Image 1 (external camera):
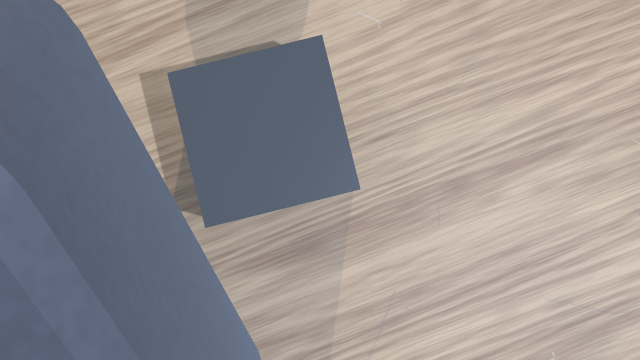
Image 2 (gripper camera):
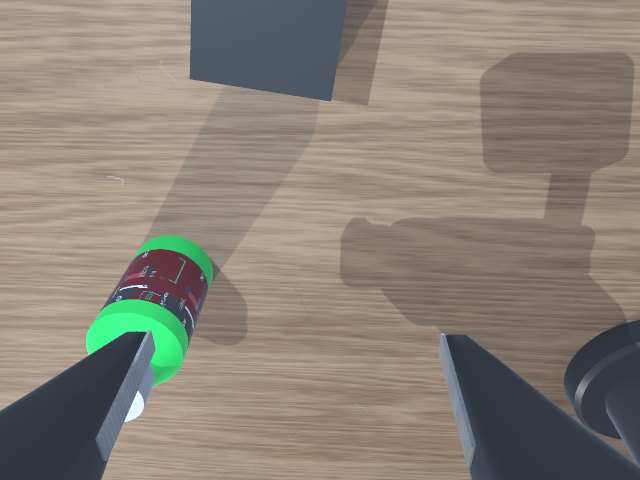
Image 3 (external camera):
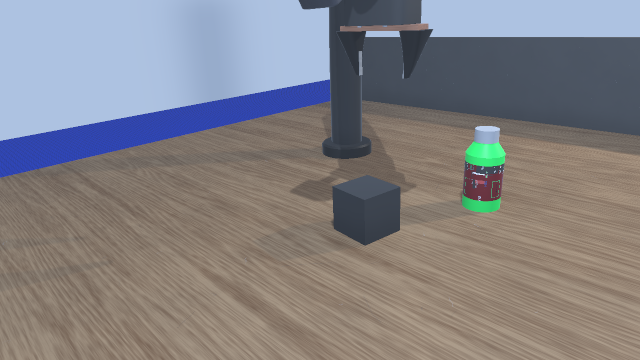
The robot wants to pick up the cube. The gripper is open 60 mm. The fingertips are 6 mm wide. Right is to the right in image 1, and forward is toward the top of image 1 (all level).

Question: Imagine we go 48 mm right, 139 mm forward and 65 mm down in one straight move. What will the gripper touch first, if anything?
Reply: Nothing
